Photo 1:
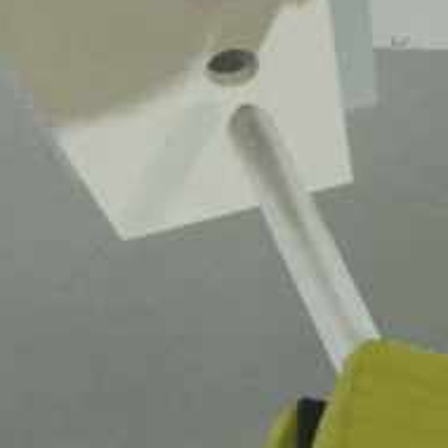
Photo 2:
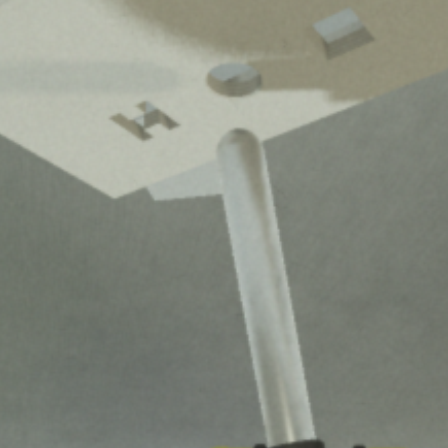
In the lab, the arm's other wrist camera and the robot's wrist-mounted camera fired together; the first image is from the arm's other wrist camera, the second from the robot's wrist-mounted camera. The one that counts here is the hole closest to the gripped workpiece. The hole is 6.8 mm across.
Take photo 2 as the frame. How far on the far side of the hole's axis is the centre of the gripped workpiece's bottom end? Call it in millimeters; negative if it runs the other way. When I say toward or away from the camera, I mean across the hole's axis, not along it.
-0.2
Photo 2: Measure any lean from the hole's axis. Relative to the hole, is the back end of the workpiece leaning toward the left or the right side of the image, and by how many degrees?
Toward the right side, 10 degrees
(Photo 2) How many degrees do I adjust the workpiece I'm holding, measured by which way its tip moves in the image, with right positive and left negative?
10°
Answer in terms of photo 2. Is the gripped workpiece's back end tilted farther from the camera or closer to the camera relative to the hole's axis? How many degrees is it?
6° farther
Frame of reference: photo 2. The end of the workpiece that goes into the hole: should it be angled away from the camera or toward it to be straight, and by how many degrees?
Away from the camera, 6°
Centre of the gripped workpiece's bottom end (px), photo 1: (242, 111)
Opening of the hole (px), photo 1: (232, 69)
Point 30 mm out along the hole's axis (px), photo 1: (283, 284)
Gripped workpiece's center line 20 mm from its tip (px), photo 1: (303, 239)
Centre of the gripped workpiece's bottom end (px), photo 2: (235, 131)
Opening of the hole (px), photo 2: (233, 81)
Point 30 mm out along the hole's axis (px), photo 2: (235, 321)
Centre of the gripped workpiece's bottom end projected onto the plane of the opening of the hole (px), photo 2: (235, 81)
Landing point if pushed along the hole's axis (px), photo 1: (232, 68)
